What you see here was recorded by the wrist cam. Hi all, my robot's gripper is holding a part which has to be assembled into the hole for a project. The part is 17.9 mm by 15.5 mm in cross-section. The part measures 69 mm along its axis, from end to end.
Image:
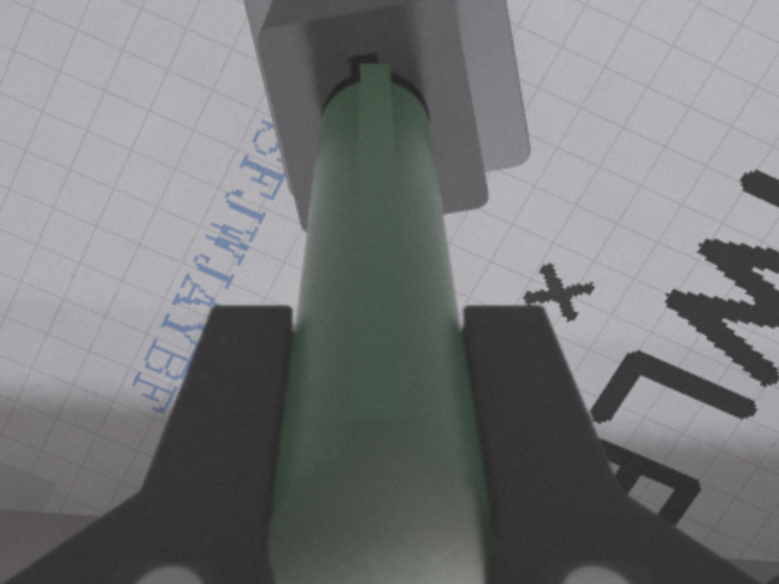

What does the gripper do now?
Twist the part 11° anticlockwise, as seen from its tail end. Then push it straight in.

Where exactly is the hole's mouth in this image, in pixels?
[375, 120]

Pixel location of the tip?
[374, 132]

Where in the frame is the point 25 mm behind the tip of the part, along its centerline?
[376, 221]

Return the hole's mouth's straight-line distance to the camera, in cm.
13.6 cm

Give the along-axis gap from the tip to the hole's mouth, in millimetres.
3.8

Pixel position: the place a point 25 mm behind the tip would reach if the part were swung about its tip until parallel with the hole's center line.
[373, 226]

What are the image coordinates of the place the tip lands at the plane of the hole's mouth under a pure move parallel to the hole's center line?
[374, 120]
